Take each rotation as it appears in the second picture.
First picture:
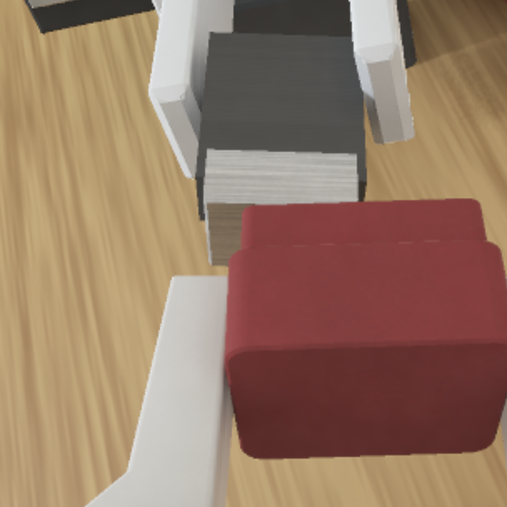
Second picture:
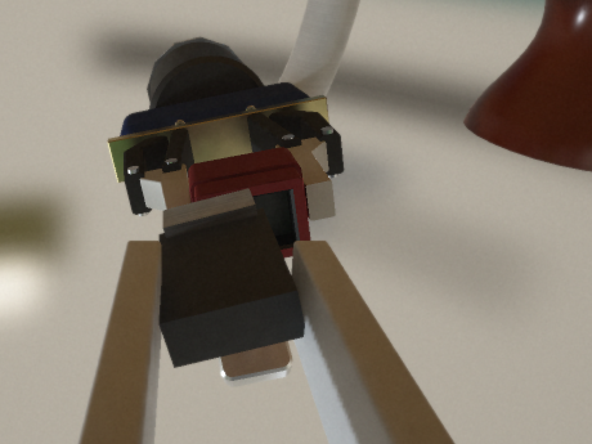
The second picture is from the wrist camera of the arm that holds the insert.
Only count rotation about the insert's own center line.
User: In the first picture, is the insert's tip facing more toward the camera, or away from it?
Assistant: toward
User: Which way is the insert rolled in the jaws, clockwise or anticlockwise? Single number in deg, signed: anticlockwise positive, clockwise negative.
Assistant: 15
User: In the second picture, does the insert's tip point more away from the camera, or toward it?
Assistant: away
